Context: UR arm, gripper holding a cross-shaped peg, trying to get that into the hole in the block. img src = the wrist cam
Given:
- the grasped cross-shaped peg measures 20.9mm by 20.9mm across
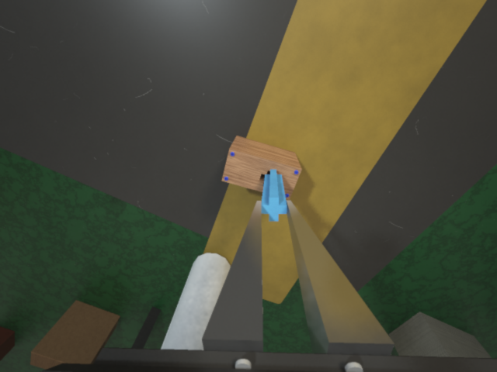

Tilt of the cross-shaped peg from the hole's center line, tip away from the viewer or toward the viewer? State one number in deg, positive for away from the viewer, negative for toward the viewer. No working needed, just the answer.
9
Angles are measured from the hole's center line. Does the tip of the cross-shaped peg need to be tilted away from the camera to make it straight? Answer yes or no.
no
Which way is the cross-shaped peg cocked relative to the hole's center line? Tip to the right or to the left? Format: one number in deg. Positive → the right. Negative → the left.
1
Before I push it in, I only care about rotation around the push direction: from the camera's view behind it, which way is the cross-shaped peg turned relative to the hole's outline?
Counterclockwise
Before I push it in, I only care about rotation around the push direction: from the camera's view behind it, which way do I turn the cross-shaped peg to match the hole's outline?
Clockwise
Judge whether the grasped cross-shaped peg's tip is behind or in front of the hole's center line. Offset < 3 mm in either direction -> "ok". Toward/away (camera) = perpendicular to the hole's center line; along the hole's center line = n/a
In front
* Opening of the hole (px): [268, 179]
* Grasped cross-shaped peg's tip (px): [273, 177]
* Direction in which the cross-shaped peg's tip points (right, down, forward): [0.10, -0.29, 0.95]
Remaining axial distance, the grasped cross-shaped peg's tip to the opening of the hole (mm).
Unclear from this far: roughly 0 to 15 mm. A closer look would settle it.
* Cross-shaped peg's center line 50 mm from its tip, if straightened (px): [274, 195]
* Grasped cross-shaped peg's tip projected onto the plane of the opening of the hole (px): [273, 175]
